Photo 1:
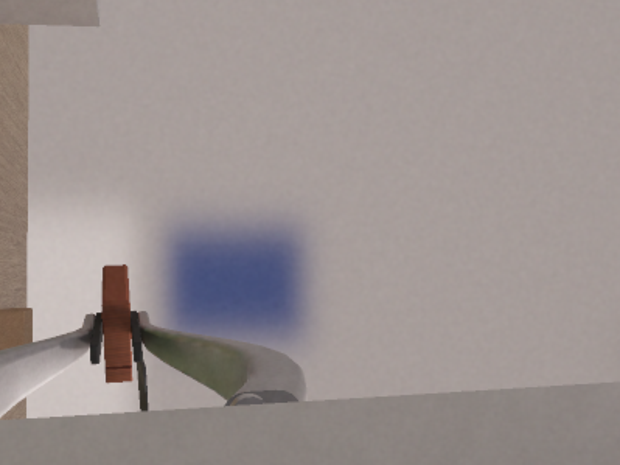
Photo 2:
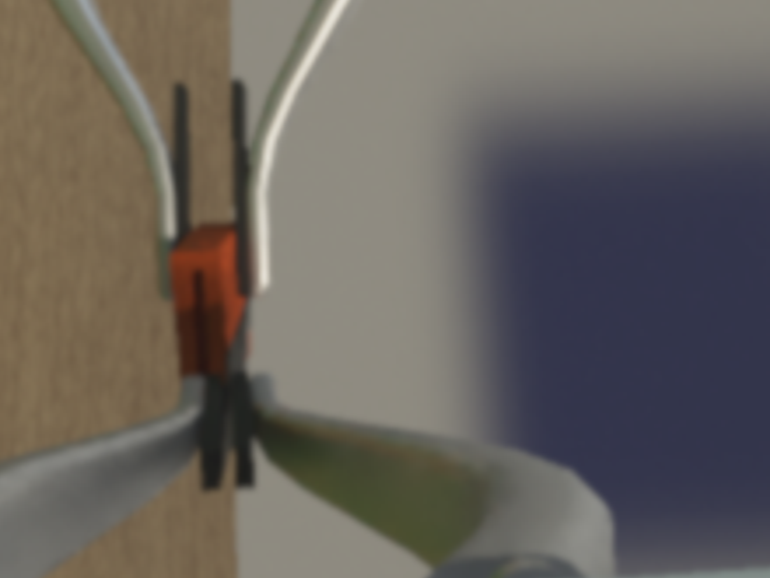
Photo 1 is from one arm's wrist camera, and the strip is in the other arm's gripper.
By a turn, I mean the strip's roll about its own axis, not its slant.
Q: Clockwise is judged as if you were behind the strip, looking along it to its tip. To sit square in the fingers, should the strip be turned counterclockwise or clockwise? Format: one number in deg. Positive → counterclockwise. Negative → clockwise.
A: 6

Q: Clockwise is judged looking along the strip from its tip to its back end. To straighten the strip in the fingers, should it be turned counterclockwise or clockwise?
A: clockwise
